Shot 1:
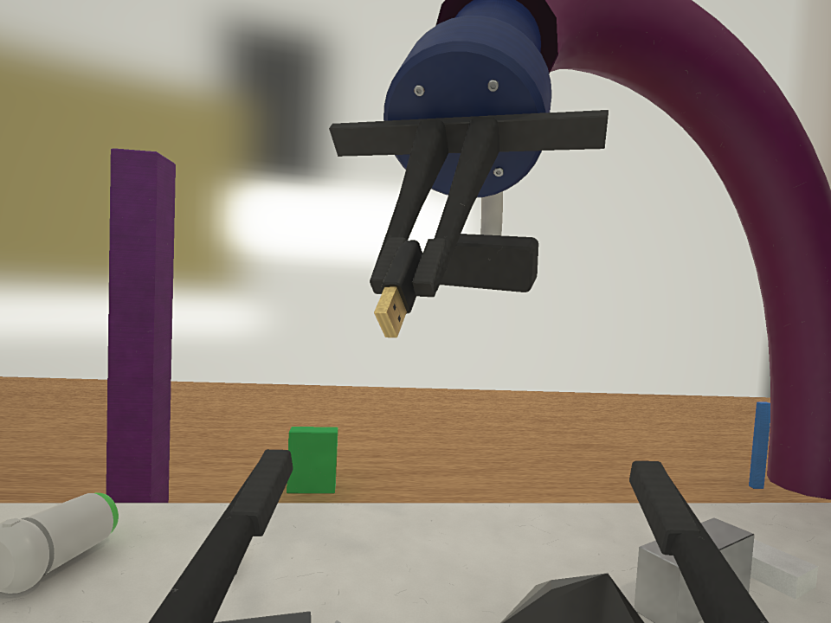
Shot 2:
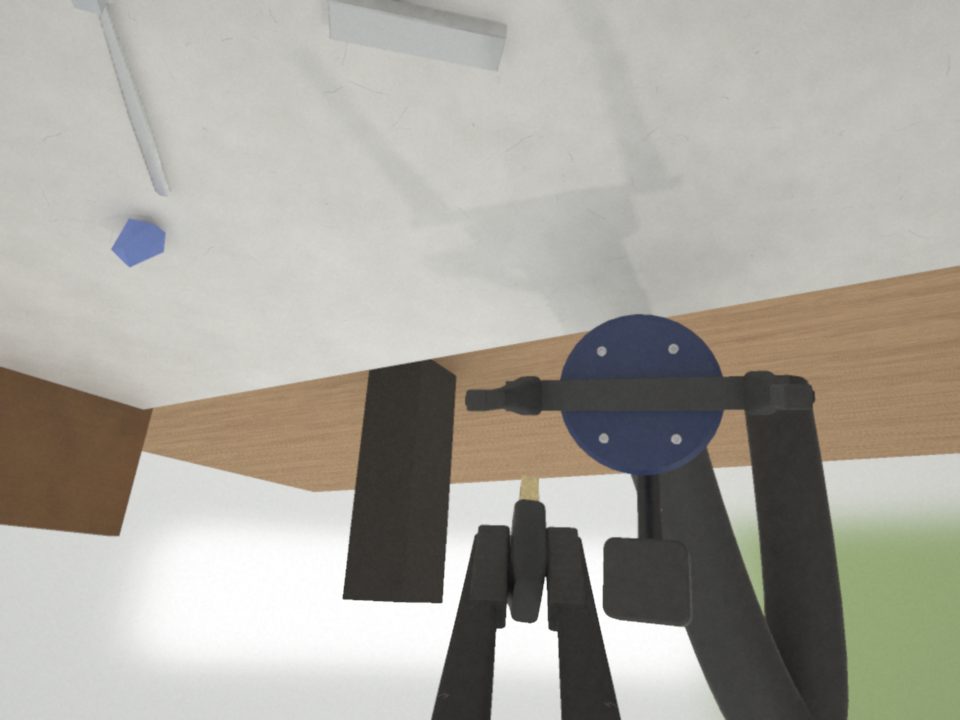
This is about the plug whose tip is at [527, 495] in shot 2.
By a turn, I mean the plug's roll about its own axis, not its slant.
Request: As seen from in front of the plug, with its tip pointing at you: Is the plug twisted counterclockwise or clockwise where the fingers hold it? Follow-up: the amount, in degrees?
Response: counterclockwise, 6°
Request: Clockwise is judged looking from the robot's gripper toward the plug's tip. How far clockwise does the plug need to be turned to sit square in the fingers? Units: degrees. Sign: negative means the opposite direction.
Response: -6
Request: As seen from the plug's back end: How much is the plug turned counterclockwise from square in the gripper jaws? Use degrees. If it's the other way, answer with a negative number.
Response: -6
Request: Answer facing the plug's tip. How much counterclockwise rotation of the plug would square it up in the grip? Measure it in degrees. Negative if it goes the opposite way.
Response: -6
